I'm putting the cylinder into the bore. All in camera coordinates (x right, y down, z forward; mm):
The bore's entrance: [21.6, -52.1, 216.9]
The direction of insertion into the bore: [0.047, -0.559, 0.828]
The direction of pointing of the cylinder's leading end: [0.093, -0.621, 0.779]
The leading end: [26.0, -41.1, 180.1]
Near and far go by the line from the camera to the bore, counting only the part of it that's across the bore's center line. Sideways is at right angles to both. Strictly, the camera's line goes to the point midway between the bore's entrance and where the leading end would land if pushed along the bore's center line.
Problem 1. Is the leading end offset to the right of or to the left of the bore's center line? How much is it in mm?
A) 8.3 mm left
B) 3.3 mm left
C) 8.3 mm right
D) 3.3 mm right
C

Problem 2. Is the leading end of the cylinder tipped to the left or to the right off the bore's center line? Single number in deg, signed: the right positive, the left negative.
3.5

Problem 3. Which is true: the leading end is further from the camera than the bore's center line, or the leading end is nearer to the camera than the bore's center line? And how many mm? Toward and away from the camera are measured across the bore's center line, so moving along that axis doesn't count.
Nearer, 10.0 mm

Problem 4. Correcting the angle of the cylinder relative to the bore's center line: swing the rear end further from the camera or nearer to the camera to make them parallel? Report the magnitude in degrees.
Nearer, 3.9°
